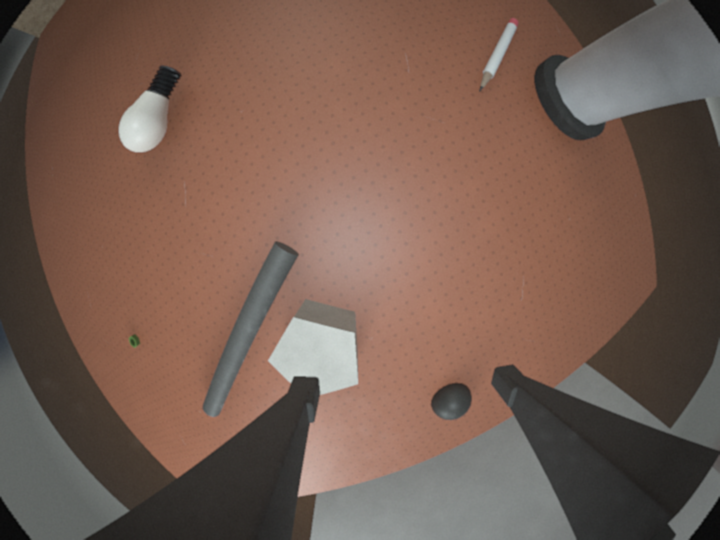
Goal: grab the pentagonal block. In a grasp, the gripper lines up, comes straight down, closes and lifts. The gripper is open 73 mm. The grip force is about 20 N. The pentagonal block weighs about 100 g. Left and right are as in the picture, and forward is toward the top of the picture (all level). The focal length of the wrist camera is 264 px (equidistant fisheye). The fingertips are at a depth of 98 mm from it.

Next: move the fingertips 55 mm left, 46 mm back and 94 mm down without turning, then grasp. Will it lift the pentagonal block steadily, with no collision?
Yes

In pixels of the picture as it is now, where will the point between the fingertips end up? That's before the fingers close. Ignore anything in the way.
[315, 362]

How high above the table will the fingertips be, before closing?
14 mm
